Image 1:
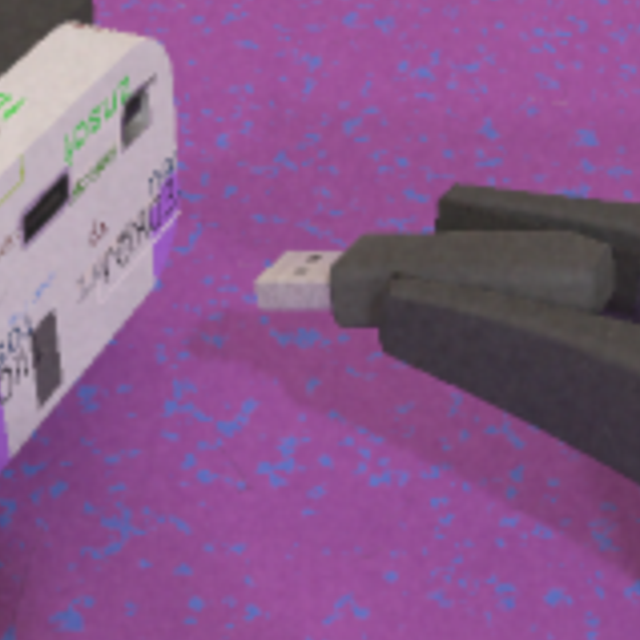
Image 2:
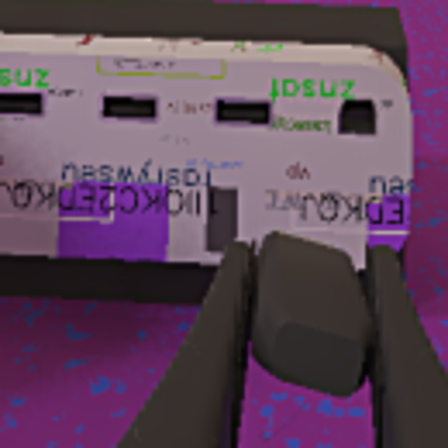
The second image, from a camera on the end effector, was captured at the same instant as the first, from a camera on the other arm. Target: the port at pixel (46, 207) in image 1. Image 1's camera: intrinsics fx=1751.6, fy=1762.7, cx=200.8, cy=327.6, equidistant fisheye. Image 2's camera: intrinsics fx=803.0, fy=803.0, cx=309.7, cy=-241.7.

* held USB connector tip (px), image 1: (272, 280)
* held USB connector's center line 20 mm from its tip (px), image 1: (404, 279)
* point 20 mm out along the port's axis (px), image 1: (174, 242)
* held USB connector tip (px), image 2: (300, 248)
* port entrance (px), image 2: (243, 112)
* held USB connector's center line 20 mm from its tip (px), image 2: (305, 285)
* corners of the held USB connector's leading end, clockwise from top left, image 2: (272, 227), (333, 244), (327, 270), (266, 253)
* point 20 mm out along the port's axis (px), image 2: (230, 151)
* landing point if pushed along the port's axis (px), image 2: (306, 179)
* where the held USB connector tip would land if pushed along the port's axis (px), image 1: (104, 234)
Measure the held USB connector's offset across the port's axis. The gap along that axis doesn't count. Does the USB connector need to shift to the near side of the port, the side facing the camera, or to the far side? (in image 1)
near
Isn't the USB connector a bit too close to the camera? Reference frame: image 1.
No
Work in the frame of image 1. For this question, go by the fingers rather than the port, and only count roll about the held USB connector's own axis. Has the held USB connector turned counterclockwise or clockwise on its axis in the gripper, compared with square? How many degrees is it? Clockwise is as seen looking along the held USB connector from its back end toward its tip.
clockwise, 14 degrees
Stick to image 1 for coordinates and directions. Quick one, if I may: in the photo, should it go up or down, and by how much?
Up, 1.4 mm
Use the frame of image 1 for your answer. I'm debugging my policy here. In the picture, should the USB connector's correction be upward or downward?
Upward
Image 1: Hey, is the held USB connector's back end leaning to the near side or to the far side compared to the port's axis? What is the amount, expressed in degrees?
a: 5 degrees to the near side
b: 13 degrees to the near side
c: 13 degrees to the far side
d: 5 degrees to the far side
a
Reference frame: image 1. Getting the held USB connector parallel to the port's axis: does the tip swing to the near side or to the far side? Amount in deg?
near side, 5 degrees
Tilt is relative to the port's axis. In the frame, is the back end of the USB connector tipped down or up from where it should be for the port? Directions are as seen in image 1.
up
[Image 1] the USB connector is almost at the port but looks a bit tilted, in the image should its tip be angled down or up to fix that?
its tip should be angled up.
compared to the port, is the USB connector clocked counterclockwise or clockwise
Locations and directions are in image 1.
clockwise
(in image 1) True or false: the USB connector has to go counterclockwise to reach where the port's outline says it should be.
True.
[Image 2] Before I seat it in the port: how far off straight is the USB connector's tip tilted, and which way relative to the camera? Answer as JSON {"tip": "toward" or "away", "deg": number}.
{"tip": "away", "deg": 15}
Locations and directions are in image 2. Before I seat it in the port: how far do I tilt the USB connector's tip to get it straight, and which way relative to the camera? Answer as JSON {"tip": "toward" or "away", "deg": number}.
{"tip": "toward", "deg": 15}
